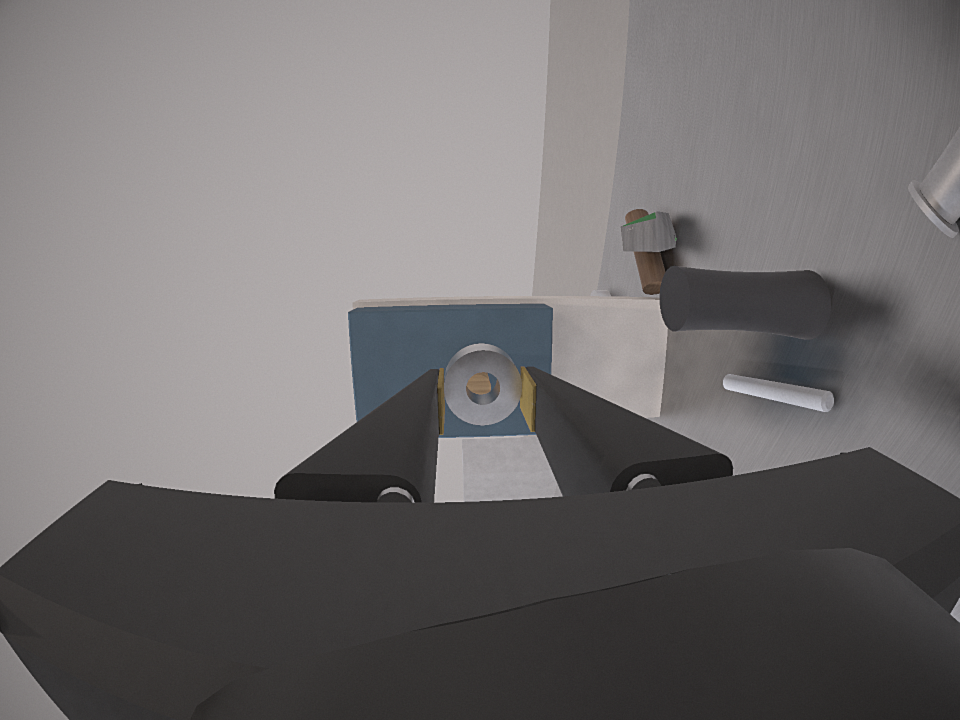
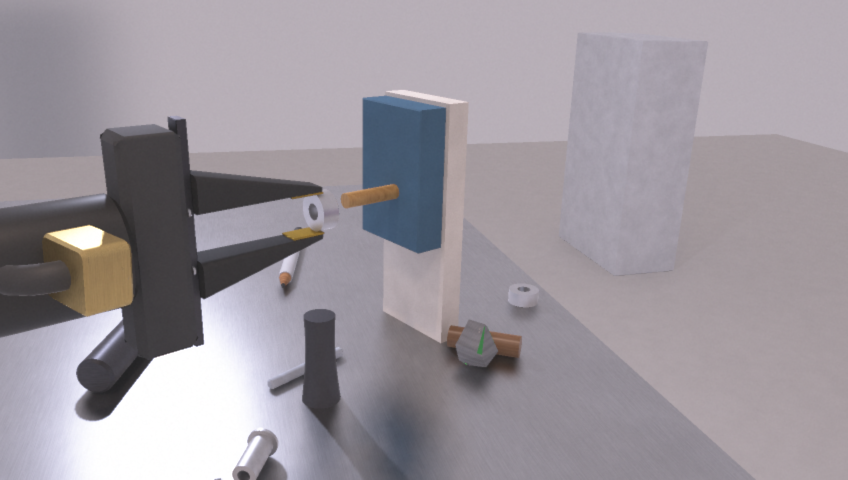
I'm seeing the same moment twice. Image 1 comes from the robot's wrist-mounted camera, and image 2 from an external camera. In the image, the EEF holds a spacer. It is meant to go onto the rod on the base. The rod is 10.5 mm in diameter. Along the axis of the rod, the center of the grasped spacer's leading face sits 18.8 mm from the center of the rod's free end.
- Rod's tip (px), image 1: (477, 387)
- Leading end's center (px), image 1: (481, 379)
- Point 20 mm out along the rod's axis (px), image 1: (480, 403)
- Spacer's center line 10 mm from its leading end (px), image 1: (482, 387)
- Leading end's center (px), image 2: (328, 208)
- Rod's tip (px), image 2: (345, 200)
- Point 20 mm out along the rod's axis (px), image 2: (319, 205)
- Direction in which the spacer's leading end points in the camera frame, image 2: [0.76, -0.19, 0.62]
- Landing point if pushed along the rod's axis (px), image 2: (352, 204)
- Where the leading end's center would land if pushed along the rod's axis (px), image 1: (478, 366)

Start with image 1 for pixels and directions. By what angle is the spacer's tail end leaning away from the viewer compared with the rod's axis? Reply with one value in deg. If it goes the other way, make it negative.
0

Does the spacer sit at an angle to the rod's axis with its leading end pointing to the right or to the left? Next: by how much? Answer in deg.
0°

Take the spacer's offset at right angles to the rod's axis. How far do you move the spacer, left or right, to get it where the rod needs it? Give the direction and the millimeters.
1.8 mm left

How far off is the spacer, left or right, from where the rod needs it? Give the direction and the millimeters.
1.8 mm right

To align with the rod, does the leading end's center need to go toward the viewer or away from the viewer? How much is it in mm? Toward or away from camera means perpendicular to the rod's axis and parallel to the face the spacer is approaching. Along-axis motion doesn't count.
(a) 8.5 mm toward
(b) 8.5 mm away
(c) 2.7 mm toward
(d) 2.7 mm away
b

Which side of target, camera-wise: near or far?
Near.
